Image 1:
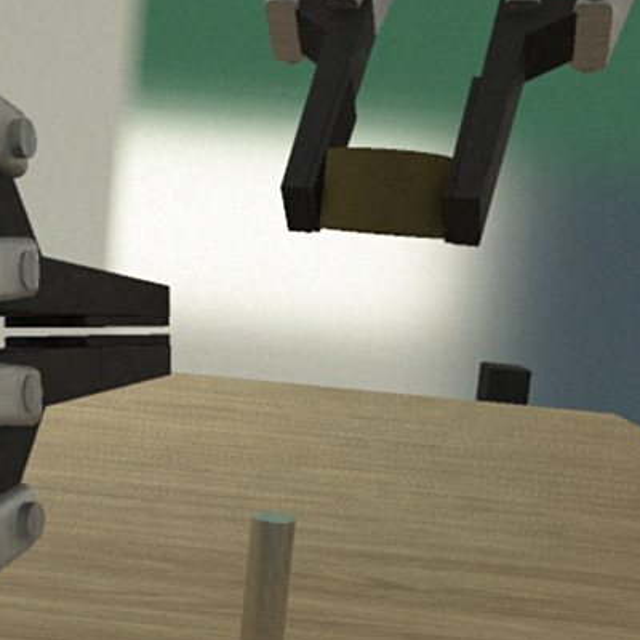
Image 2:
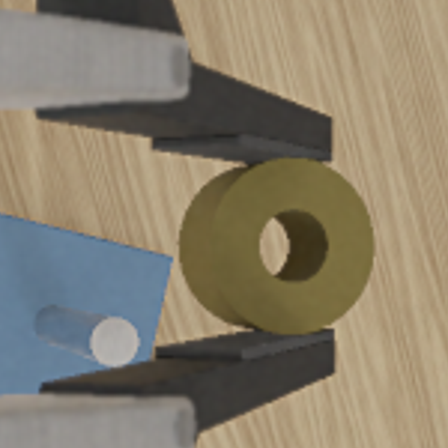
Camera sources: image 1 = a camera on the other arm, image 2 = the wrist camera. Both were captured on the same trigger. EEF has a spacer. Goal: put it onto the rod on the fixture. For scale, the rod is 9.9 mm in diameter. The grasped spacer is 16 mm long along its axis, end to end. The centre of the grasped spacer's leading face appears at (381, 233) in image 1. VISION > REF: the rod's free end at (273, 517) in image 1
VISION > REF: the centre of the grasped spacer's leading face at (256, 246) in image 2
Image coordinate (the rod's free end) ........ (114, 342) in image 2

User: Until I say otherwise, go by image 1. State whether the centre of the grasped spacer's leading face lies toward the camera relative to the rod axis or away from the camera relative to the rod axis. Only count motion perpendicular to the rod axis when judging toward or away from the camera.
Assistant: Toward
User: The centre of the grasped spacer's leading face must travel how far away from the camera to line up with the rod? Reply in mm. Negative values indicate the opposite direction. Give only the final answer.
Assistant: 11
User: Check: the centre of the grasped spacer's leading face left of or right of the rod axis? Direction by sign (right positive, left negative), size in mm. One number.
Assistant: 17
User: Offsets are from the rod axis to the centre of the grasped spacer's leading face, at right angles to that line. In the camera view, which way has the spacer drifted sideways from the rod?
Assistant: To the right
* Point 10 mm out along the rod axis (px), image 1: (278, 473)
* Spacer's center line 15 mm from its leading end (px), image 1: (389, 158)
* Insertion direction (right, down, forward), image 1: [-0.09, 0.99, 0.14]
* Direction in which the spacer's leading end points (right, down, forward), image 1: [-0.09, 0.99, 0.14]
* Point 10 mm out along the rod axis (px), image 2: (126, 345)
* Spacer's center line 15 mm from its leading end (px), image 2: (292, 246)
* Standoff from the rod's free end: 64 mm
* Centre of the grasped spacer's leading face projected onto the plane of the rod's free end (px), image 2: (149, 248)
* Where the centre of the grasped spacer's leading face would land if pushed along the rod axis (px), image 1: (348, 538)
